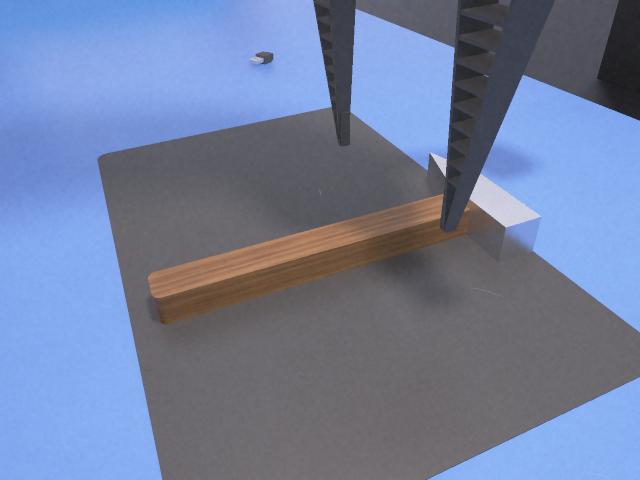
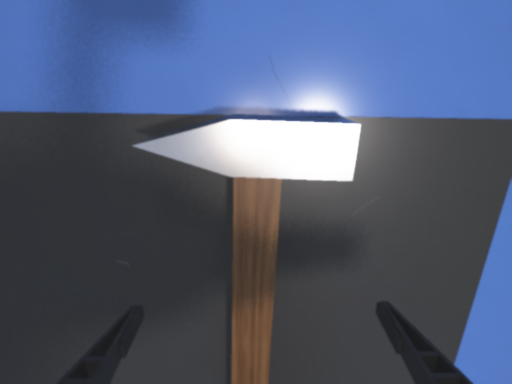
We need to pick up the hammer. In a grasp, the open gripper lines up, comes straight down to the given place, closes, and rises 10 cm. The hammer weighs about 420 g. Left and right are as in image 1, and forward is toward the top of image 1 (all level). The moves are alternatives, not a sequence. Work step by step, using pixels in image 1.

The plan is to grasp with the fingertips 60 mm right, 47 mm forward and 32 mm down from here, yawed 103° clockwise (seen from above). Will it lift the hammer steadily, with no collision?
Open fingertips: (397, 195) and (537, 173)
Their height above the table: 16 mm
Way in: clear.
The fingers overlap it by 9 mm from their tips.
Width at the pads: 21 mm
Once gripped, the pads press on it about 15° from head-on.
Weight: about 420 g
Center of mass: (461, 211), 26 mm horizontally from the middle of where it's gripped
The pads can hold that.
Answer: Yes

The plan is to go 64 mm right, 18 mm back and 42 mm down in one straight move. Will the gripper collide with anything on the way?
Path of the gripper's tip: (388, 181) to (500, 255)
Height above the table: 48 mm to 6 mm
After 71 mm, a finger hits the hammer at (434, 196).
Answer: Yes.
